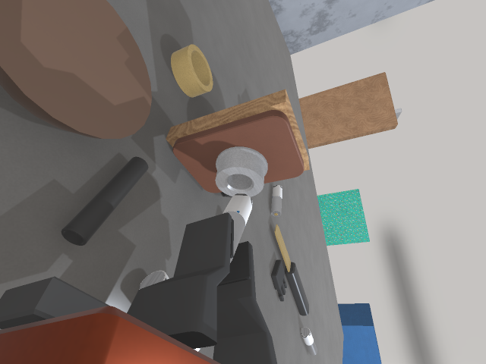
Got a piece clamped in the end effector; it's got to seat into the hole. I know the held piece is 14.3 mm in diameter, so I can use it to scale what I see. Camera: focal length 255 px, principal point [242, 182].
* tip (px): [241, 203]
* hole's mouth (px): [239, 183]
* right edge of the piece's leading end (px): [253, 205]
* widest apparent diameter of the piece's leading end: 23 px
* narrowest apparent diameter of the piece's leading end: 19 px
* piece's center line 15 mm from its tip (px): [236, 215]
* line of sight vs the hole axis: 52 deg
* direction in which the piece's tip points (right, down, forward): [0.22, -0.39, 0.89]
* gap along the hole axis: 11.6 mm
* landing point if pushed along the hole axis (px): [243, 188]
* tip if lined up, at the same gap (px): [237, 198]

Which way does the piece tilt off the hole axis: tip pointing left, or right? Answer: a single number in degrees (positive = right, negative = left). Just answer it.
10

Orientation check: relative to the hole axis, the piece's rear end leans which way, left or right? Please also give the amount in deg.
left, 10 deg

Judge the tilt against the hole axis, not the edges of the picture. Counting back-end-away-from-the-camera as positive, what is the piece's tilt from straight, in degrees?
-26 degrees

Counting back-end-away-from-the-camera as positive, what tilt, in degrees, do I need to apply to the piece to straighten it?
26 degrees

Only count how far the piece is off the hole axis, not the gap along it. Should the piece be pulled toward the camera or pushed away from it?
pulled
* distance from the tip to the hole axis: 5.5 mm
